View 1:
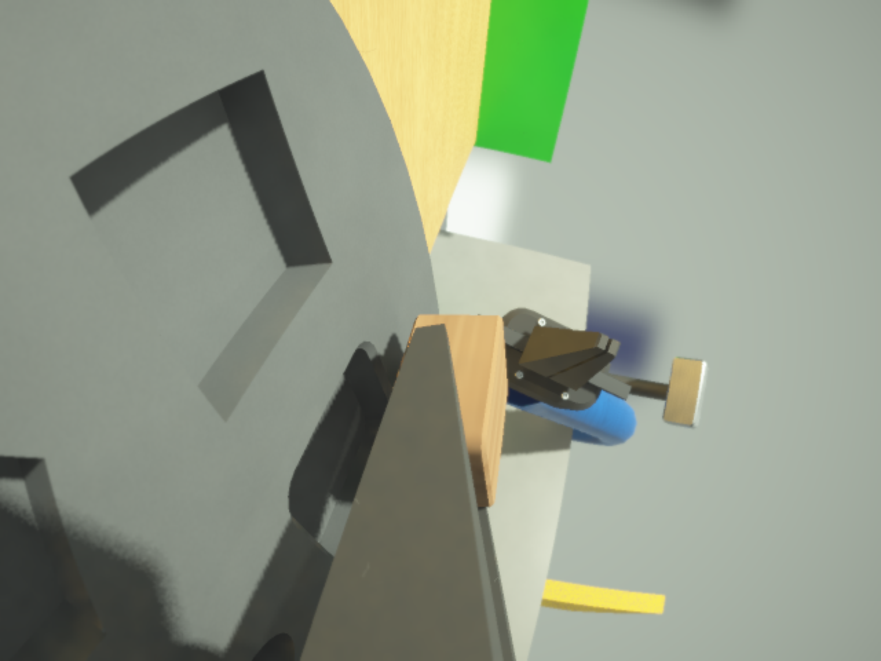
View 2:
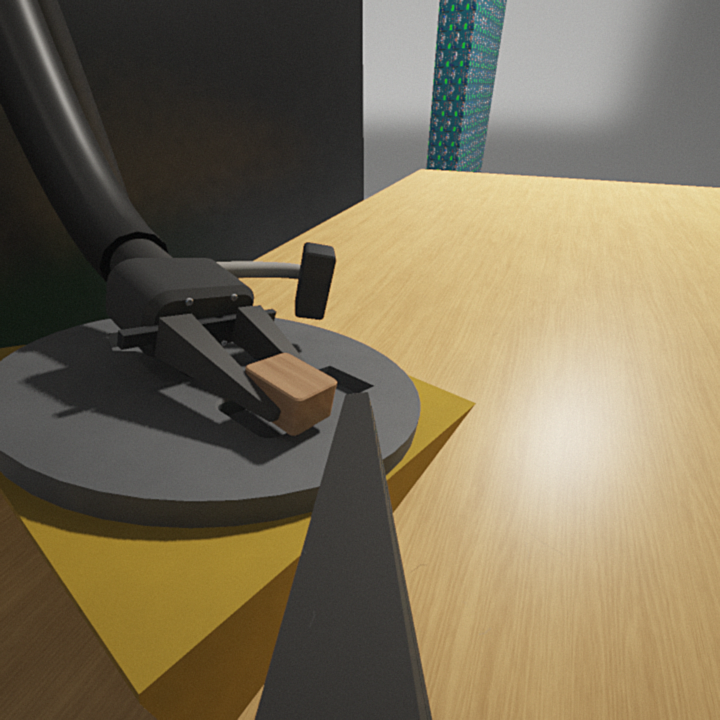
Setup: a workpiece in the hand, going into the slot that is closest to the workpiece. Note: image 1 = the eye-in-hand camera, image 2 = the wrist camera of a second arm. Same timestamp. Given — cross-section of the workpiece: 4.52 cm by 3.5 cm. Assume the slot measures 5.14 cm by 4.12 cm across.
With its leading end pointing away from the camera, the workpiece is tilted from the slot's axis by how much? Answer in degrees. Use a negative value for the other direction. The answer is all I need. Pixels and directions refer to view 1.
-4.8
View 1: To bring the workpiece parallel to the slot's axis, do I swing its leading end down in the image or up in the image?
Up
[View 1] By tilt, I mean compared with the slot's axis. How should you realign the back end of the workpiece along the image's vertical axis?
Tilt it down
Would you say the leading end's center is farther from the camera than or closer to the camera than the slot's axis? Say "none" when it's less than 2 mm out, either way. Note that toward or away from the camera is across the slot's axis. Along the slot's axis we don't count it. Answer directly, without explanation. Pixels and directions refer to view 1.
Farther
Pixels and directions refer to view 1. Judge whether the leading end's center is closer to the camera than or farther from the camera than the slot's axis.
Farther
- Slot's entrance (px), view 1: (358, 457)
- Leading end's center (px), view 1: (411, 407)
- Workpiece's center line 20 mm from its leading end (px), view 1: (481, 410)
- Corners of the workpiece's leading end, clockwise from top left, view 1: (416, 313), (434, 386), (407, 500), (377, 436)
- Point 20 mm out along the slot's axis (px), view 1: (427, 467)
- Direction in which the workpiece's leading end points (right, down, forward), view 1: [-0.98, -0.01, 0.22]
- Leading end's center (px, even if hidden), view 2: (287, 408)
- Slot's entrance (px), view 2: (265, 410)
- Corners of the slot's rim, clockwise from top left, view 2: (212, 403), (263, 386), (315, 416), (267, 439)
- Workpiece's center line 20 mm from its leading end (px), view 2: (290, 380)
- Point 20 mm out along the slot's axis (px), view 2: (267, 382)
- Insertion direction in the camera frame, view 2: [-0.16, 0.92, 0.36]
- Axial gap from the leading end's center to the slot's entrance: 10 mm
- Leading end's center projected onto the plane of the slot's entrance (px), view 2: (285, 422)
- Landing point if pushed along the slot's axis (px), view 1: (380, 404)
